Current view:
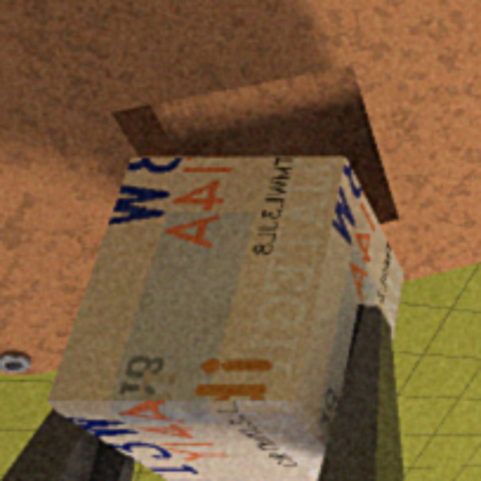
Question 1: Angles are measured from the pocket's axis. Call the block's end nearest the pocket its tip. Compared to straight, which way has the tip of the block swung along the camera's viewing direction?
Toward the camera
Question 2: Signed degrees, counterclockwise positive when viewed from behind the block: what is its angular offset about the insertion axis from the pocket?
+4
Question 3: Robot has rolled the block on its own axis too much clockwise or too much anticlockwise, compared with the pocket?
anticlockwise
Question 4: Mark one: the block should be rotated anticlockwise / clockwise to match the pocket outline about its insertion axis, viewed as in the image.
clockwise
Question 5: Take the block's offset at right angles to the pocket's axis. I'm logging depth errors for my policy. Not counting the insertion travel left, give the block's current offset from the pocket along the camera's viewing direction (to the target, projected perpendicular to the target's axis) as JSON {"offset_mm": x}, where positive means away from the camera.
{"offset_mm": -1}
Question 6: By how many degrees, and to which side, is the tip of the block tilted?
19° to the right
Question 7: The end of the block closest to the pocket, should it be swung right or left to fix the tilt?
It should be swung left.
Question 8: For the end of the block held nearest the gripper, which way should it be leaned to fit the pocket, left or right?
right
